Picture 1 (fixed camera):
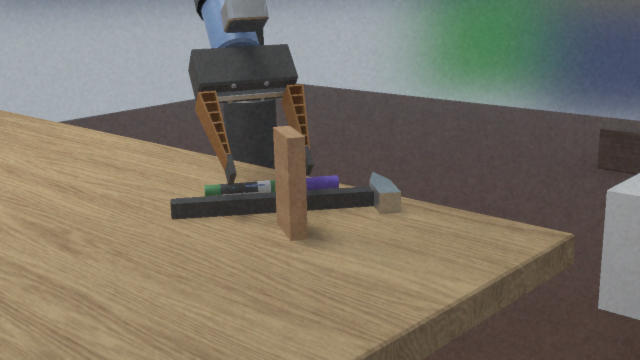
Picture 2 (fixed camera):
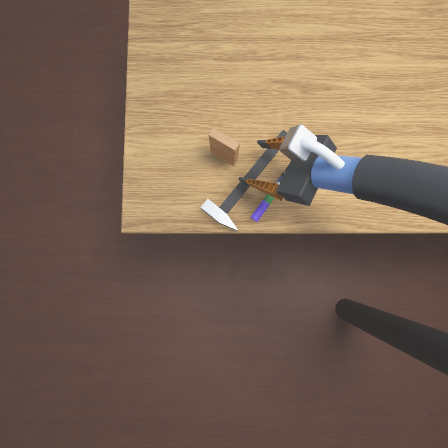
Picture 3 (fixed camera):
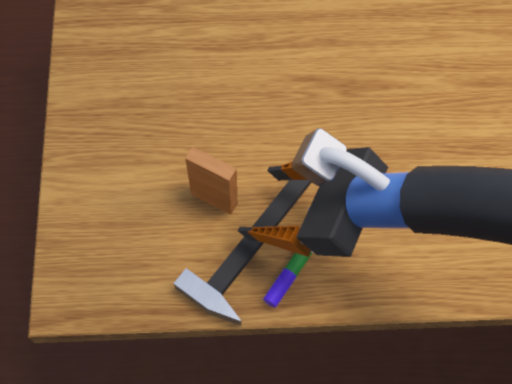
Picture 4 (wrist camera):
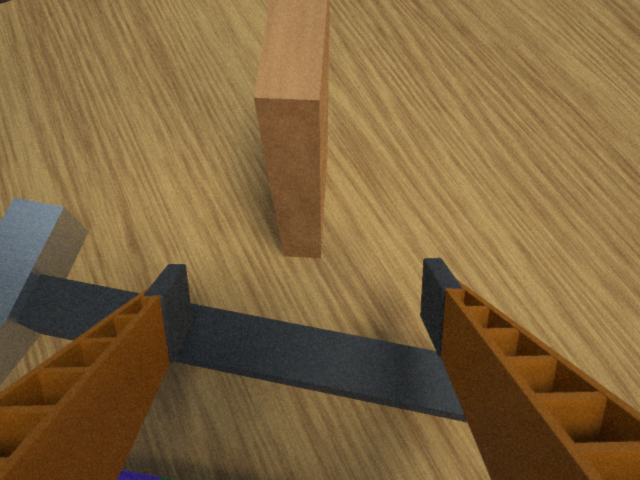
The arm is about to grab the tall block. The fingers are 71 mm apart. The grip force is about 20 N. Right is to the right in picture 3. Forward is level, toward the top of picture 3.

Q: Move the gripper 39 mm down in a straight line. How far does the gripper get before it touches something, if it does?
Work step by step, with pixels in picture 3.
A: Path of the gripper's tip: (259, 203) to (258, 217)
Height above the table: 40 mm to 0 mm
After 17 mm, a finger hits the hammer at (249, 245).
Answer: About 17 mm
